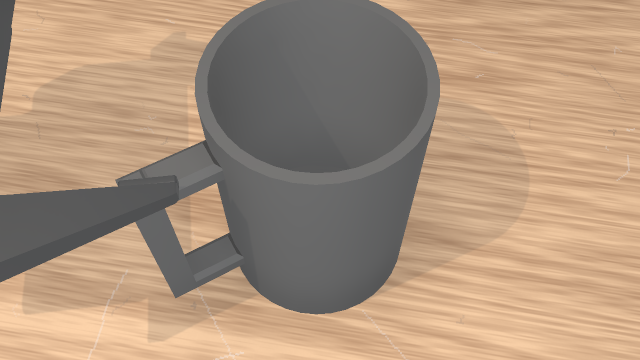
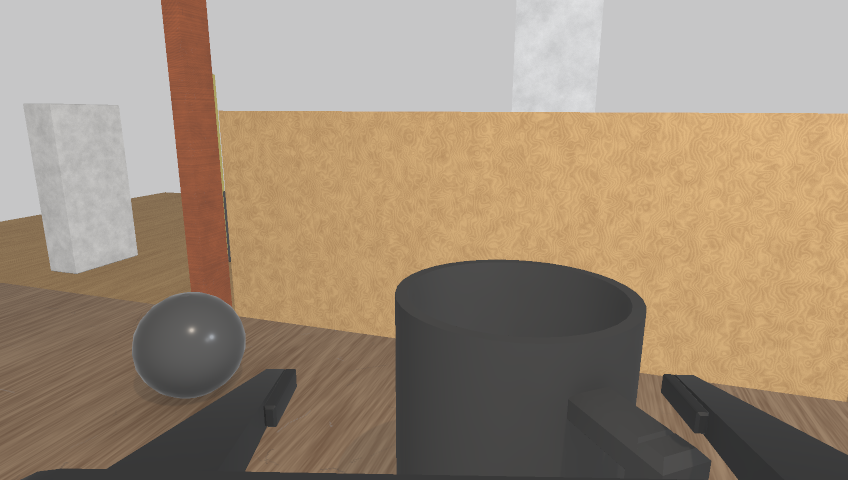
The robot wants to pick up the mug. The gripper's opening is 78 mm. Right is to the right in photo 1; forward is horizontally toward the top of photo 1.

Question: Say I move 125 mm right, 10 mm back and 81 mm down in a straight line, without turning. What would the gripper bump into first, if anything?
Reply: The mug
